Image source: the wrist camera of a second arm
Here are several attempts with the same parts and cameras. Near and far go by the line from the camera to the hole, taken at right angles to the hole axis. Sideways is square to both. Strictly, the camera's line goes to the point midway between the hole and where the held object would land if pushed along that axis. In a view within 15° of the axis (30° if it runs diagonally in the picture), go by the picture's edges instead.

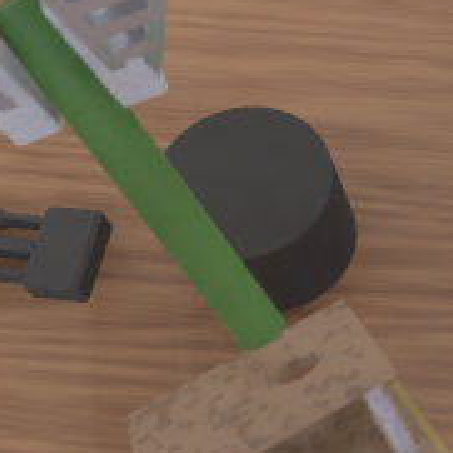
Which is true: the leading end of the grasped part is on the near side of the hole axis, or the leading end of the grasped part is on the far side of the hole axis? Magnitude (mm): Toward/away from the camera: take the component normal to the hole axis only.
6.8 mm to the near side
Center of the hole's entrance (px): [294, 367]

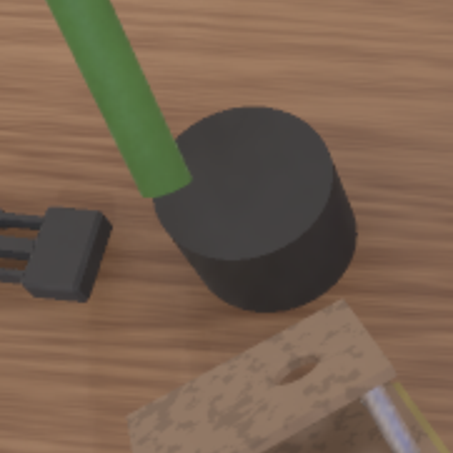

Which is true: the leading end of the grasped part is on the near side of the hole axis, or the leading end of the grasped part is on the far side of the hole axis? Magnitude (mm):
5.8 mm to the far side
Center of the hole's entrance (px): [294, 367]

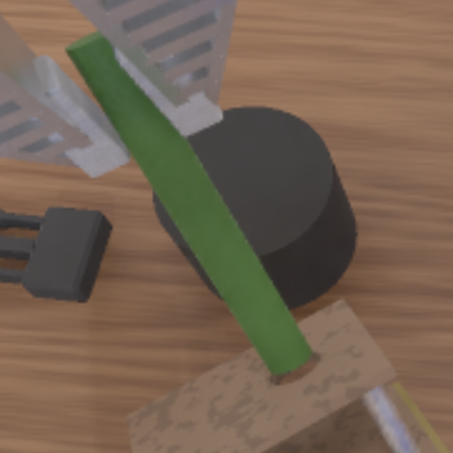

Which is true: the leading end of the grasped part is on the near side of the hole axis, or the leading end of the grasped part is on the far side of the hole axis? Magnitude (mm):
0.1 mm to the near side
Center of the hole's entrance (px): [294, 367]

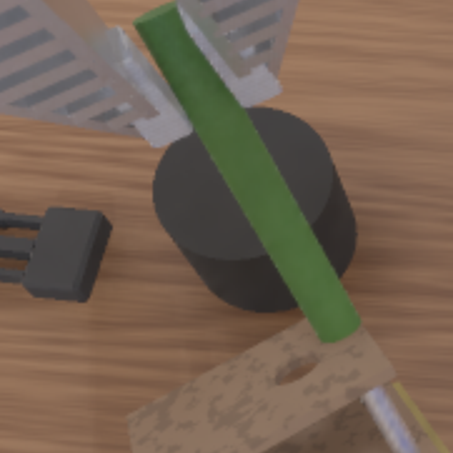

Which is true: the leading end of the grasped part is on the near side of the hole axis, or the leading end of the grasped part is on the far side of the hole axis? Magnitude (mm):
3.6 mm to the far side
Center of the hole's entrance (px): [294, 367]

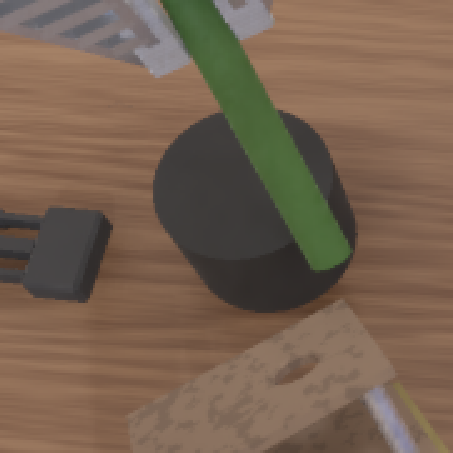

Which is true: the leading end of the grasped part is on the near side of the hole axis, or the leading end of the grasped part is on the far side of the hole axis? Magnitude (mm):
22.0 mm to the far side
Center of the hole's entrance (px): [294, 367]

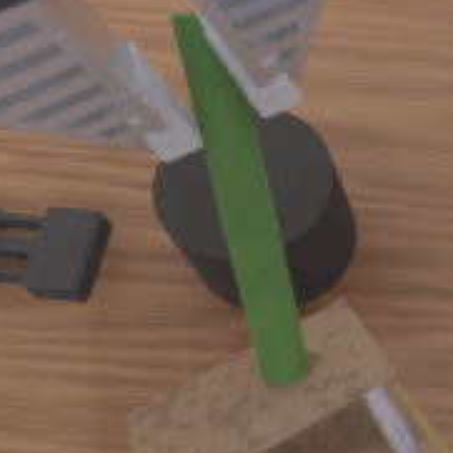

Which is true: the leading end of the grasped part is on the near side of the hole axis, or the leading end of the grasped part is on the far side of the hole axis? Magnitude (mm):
4.6 mm to the near side
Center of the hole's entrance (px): [294, 367]

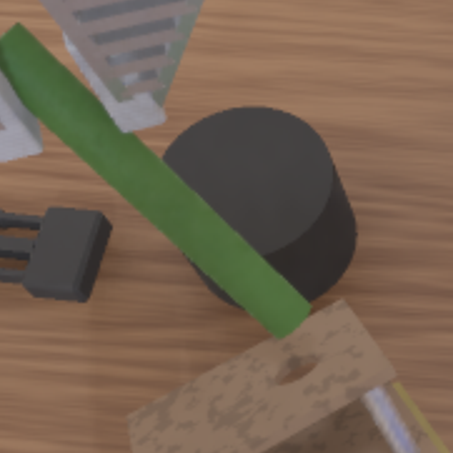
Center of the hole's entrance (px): [294, 367]
